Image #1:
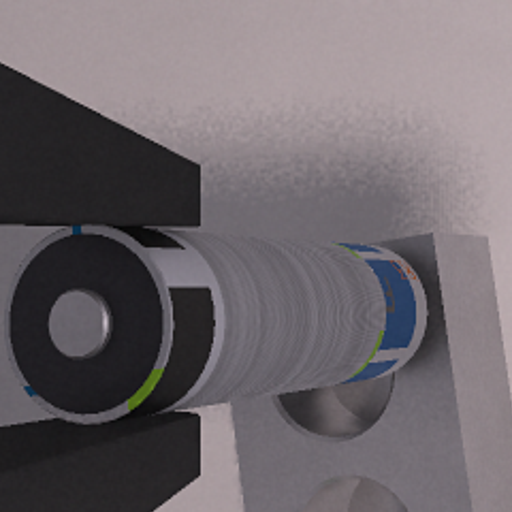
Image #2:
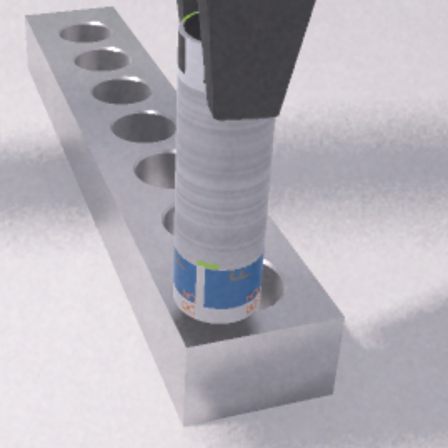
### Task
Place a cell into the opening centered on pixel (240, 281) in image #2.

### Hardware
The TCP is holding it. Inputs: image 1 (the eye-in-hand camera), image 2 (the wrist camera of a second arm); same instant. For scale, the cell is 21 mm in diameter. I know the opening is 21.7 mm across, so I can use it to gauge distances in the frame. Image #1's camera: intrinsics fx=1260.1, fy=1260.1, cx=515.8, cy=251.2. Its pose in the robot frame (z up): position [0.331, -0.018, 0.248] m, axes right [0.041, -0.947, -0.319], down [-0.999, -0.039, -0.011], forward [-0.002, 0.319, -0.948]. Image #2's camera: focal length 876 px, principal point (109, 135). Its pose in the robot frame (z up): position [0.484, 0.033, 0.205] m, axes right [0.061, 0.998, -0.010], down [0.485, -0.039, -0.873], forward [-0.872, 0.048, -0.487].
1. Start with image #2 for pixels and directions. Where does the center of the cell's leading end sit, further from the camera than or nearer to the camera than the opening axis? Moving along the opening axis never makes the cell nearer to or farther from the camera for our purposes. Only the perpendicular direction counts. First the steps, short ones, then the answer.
Image #2: tip at (216, 295), opening at (240, 281)
Image #1: tip at (366, 311), opening at (329, 370)
Let g be the gap along the axis, d the offset away from image #2's camera, and s the offset to the right in image #2
s ≈ -5.8 mm
In image #2 it looks -3.9 mm out along the axis: 0.79 g + 0.62 d + 0.01 s = -3.9
In image #1 it looks -8.1 mm across the axis (down is positive): 0.9 d - 0.43 s = -8.1
Solving: g = 4.4 mm, d = -11.8 mm
Final answer: Nearer
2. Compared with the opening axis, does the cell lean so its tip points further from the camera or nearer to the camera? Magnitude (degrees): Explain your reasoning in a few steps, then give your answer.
If it were straight, the cell would be seen about 51° from end-on
It's seen about 50° from end-on
Its rear end leans 51 - 50 = 1° nearer to the camera, so its tip points further from the camera
Final answer: Further, 1°
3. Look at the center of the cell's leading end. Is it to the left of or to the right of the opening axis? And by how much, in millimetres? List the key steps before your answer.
Tip at (216, 295), opening at (240, 281)
Gap along the axis ≈ 4.4 mm
Pushed straight in, it lands at (215, 309)
Its miss has a component of 23.4 px to the left
Scale that way ≈ 4.05 px/mm
Offset = 23.4 / 4.05 = 5.8 mm
Final answer: Left, 5.8 mm
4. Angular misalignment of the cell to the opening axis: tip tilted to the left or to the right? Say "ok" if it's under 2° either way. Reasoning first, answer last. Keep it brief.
Tip at (216, 295)
30 mm back along its center line: (221, 191)
If it were straight, that would be at (222, 190)
The difference has a component of 1.0 px to the left
At about 4.48 px/mm, that's 1.0 / 4.48 = 0.2 mm
Its rear end leans asin(0.2 / 30) = 0° that way
Final answer: ok
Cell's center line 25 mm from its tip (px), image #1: (290, 315)
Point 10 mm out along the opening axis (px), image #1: (299, 375)
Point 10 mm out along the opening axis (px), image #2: (243, 249)
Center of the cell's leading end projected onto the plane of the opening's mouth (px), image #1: (378, 311)
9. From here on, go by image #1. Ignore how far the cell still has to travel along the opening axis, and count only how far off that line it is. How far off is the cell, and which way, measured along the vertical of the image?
8.6 mm toward the top
